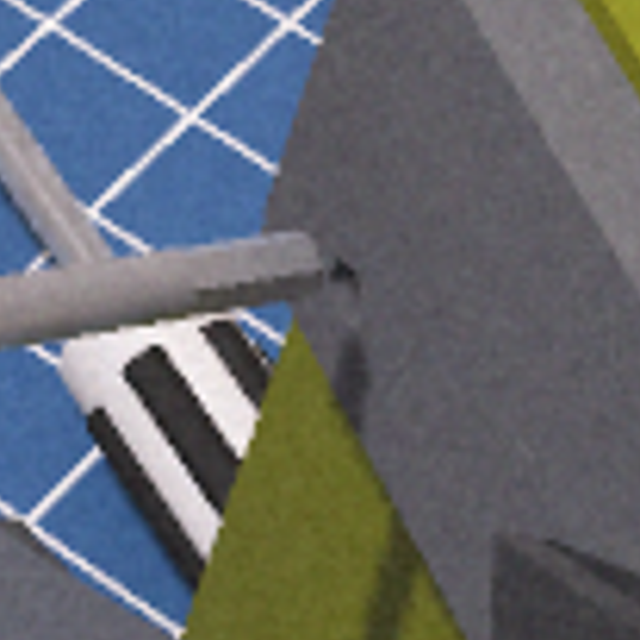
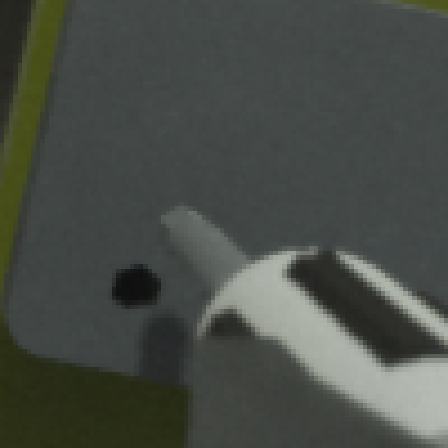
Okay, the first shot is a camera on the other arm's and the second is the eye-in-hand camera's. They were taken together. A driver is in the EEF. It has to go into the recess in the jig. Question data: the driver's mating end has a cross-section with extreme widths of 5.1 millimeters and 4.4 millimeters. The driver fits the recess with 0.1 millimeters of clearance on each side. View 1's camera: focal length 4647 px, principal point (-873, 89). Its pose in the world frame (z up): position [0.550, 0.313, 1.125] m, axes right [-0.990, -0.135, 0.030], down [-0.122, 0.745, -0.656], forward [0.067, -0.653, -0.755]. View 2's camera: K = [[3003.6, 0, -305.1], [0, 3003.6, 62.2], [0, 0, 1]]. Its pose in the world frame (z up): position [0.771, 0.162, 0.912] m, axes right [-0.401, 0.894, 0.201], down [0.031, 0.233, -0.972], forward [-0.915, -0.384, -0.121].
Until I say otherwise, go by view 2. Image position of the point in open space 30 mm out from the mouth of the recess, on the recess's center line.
(177, 355)
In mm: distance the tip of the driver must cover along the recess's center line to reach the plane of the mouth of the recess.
5.7 mm
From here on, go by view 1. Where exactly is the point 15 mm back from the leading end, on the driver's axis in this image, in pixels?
(113, 294)
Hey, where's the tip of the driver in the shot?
(309, 263)
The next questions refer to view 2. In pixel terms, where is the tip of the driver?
(181, 230)
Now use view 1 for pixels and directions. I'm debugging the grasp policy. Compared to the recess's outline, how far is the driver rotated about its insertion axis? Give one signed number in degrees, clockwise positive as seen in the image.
-10°
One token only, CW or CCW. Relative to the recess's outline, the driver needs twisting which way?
CW
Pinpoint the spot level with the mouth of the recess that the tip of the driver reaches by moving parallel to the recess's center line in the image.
(382, 248)
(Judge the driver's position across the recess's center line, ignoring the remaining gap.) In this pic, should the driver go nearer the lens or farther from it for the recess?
Farther
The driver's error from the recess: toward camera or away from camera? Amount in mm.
Toward camera, 7.3 mm.
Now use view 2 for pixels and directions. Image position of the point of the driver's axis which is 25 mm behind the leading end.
(217, 268)
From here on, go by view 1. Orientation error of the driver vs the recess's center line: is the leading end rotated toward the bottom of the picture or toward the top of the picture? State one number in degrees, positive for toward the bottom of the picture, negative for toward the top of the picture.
2
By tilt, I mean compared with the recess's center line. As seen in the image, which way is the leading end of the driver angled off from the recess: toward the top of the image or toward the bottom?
bottom
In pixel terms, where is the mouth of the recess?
(346, 293)
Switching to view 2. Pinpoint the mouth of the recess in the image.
(136, 289)
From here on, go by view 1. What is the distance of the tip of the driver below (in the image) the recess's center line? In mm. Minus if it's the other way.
-2.6
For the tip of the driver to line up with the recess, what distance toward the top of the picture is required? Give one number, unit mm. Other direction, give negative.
-2.6
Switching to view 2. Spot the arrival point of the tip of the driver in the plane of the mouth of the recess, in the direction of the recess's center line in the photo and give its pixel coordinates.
(173, 220)
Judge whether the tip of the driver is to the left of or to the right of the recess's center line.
Right
